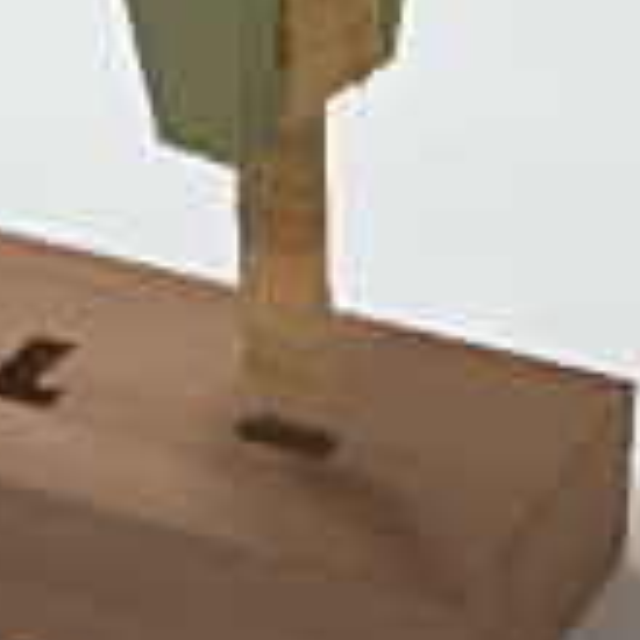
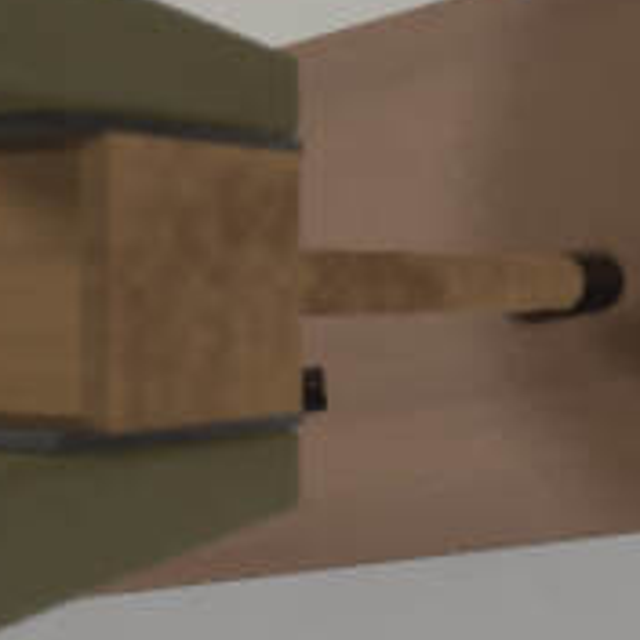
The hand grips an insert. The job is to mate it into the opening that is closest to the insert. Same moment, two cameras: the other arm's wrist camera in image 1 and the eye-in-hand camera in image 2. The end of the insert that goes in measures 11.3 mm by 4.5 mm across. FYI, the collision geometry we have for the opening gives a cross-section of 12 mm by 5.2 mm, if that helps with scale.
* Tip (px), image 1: (288, 385)
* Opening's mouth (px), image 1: (288, 434)
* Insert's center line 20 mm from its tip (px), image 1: (282, 232)
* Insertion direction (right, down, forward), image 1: [-0.03, 0.92, 0.40]
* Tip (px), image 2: (525, 282)
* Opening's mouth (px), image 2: (563, 288)
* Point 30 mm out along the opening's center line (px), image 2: (353, 257)
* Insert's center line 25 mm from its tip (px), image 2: (343, 282)
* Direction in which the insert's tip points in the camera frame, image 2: [0.42, -0.01, 0.91]
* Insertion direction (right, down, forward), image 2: [0.43, 0.07, 0.90]
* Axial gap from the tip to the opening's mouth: 6.4 mm
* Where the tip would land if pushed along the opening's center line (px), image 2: (563, 288)
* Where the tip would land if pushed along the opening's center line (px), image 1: (288, 434)
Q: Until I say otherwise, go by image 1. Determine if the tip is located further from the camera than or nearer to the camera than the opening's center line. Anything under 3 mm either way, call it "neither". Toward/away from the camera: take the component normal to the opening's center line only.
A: neither
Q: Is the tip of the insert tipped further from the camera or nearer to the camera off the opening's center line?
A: Further
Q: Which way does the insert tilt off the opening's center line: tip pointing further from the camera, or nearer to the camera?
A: Further
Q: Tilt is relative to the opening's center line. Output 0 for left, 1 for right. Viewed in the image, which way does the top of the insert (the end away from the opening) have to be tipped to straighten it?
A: 1
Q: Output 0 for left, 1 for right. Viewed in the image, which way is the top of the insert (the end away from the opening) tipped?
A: 0
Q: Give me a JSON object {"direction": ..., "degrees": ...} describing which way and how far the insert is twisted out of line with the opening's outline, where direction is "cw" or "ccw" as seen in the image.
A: {"direction": "cw", "degrees": 10}
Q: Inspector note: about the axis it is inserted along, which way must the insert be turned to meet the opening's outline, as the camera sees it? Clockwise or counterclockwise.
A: counterclockwise
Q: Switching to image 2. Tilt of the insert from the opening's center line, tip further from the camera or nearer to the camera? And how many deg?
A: 1° further
